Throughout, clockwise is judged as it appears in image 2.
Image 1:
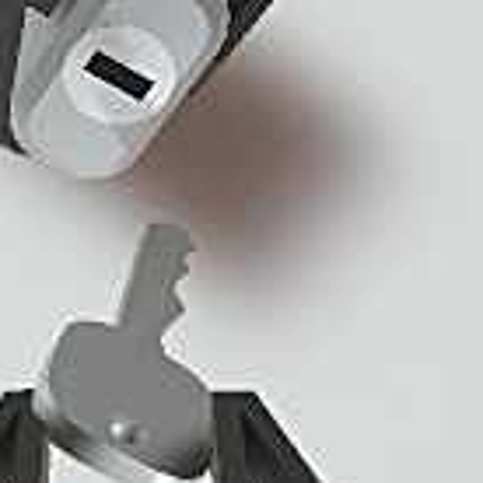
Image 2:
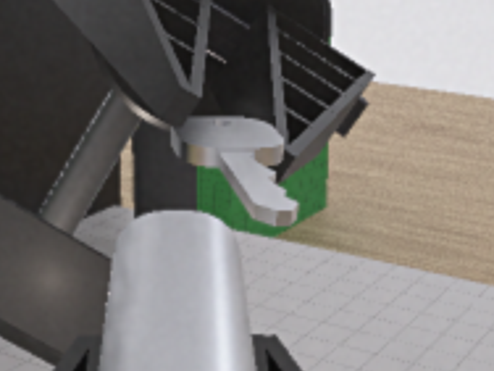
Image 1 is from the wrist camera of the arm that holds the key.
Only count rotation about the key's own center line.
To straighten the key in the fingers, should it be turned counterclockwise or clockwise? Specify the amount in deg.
clockwise, 29°
